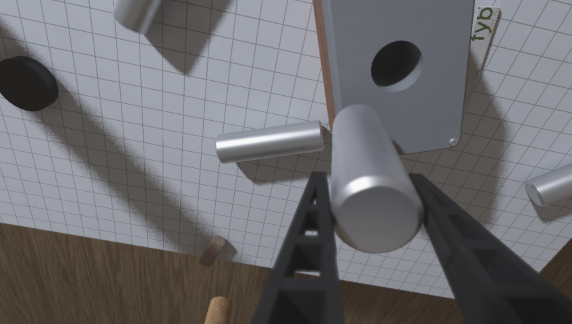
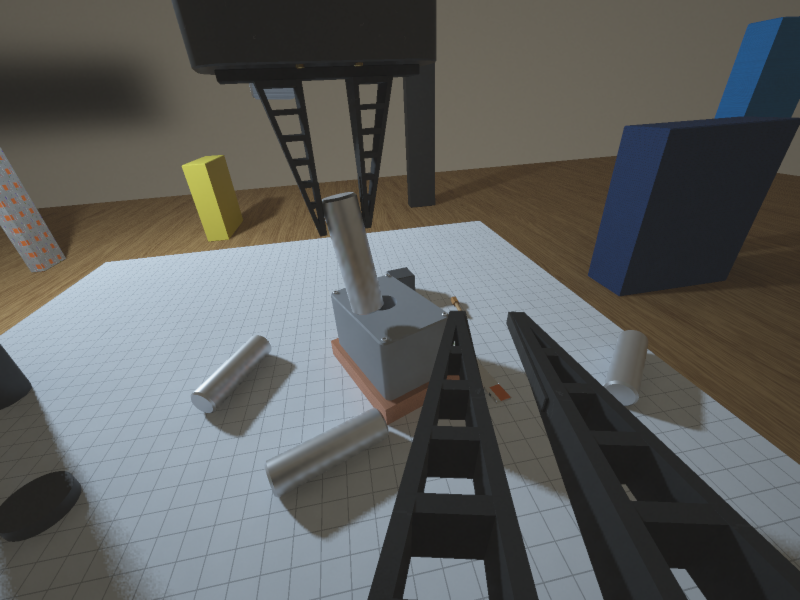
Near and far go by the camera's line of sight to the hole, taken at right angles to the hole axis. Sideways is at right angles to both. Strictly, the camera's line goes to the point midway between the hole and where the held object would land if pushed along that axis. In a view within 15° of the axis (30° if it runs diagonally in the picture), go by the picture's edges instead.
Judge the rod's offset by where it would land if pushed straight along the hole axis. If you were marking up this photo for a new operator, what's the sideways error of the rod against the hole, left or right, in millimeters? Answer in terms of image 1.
Left, 35.0 mm

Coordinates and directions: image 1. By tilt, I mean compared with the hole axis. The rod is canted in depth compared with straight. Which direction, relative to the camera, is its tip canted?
Away from the camera

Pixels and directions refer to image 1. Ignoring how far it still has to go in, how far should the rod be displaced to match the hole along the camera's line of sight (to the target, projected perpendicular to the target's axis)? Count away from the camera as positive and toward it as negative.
-11.8 mm
